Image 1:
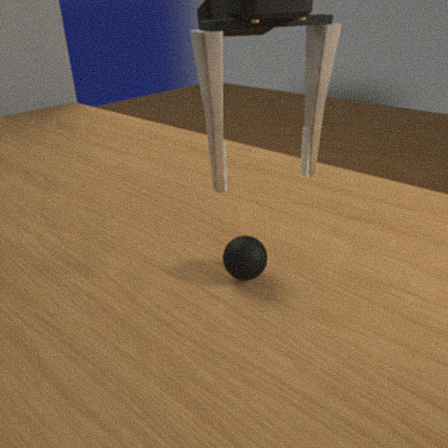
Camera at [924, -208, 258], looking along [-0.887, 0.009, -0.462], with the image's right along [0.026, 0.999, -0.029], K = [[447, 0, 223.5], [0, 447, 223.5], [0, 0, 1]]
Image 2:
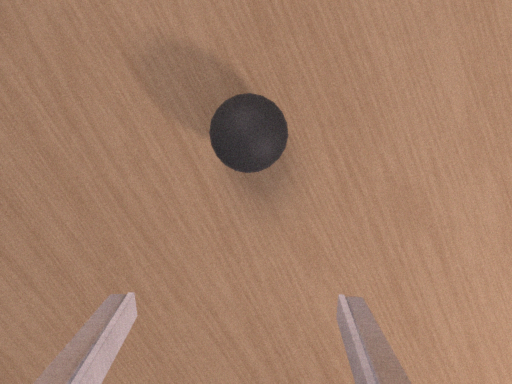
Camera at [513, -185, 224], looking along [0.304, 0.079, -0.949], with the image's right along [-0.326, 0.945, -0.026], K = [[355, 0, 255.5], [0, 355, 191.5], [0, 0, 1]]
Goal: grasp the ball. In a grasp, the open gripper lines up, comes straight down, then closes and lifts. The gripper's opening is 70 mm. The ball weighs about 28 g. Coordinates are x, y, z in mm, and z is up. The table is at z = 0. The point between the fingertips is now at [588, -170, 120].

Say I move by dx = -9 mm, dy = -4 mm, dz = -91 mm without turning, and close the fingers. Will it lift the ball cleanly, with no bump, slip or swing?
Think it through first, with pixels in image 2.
Open fingertips: [186, 195] and [306, 195]
Their height above the table: 29 mm
Way in: clear.
Between the pads: nothing. They close 9 mm to the side of it.
Answer: No.

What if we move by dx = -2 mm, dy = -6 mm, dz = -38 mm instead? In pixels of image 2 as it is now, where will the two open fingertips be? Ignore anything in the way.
[154, 244] and [310, 245]

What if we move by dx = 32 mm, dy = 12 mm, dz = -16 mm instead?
[160, 348] and [326, 351]

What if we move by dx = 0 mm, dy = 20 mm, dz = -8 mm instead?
[196, 306] and [383, 308]

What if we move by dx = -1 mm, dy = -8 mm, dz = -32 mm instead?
[144, 251] and [305, 252]

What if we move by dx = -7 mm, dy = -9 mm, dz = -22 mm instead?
[137, 250] and [312, 252]

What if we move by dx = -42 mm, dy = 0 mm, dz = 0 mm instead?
[165, 198] and [389, 199]

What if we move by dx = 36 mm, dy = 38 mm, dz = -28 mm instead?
[219, 353] and [371, 355]

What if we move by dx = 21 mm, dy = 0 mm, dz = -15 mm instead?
[137, 321] and [309, 323]
